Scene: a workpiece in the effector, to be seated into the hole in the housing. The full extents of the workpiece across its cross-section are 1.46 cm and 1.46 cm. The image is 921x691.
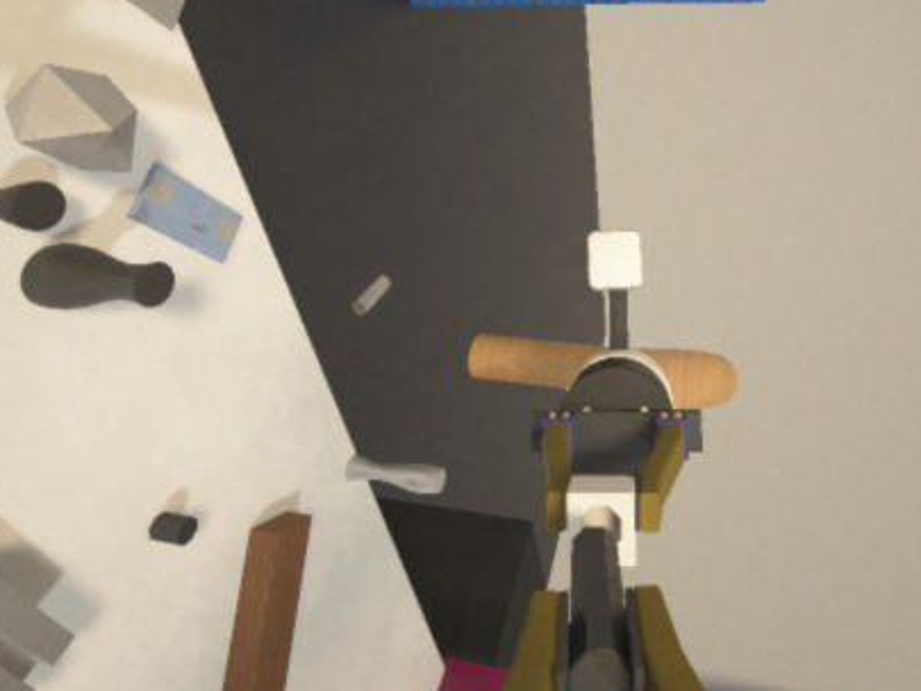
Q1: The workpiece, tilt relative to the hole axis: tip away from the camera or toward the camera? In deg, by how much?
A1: toward, 3°

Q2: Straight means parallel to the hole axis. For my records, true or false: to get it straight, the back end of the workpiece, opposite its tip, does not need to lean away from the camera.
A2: True

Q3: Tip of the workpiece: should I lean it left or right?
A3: Right.

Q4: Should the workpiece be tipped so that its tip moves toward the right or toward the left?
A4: Its tip should move toward the right.

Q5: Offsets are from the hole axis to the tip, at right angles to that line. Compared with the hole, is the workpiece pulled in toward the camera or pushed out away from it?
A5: Pulled in

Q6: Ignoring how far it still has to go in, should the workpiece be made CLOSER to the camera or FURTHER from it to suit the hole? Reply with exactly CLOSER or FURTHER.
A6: FURTHER
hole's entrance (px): (600, 528)
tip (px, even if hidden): (594, 548)
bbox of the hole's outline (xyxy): [579, 505, 622, 552]
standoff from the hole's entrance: 23.3 mm
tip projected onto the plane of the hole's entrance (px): (599, 519)
